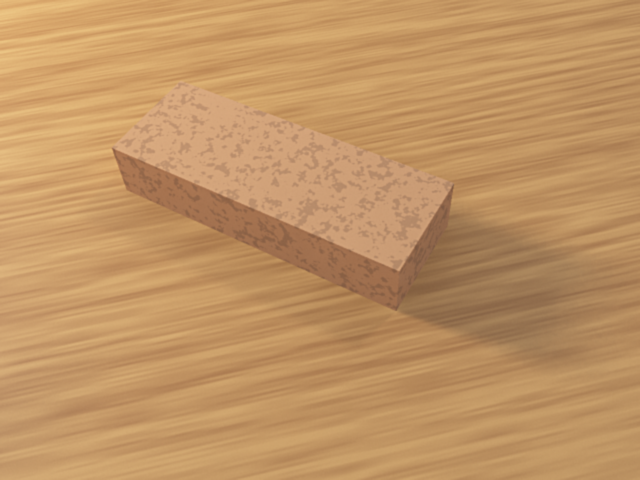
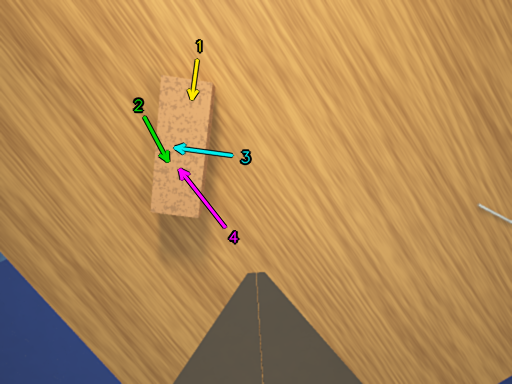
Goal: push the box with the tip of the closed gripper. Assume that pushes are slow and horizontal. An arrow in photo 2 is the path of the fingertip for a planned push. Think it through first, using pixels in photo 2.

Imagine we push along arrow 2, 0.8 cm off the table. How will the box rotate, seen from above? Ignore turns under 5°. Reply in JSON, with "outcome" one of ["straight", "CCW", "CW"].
Center of mass: (183, 149)
Path: (144, 117) to (167, 160)
Looking along the push, its line passes 2.0 cm right of the center of mass.
Pushing on the right turns it counterclockwise.
Answer: {"outcome": "CCW"}
